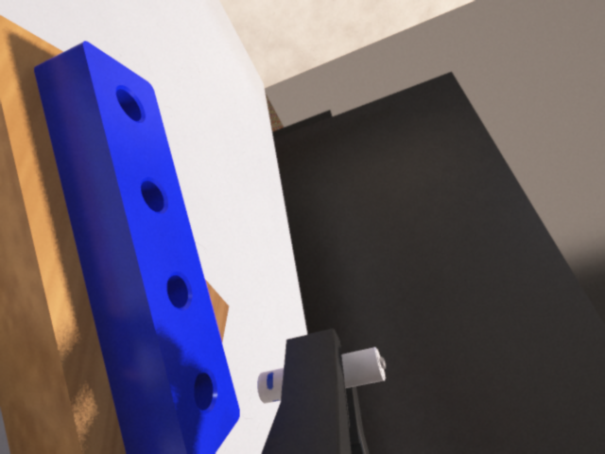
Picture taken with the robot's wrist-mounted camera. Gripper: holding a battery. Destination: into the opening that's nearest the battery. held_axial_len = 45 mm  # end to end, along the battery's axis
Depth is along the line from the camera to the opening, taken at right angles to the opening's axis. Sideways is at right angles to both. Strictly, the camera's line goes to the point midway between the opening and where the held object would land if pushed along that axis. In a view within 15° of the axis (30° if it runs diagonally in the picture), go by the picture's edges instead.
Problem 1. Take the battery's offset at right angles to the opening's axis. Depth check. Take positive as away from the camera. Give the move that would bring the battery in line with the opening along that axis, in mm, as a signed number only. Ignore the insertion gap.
-2.6

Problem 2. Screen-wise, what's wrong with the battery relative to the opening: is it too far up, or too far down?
It's too far down on the screen.

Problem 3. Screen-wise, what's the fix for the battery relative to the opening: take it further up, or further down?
Take it further up on the screen.

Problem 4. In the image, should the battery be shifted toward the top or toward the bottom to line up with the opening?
Toward the top
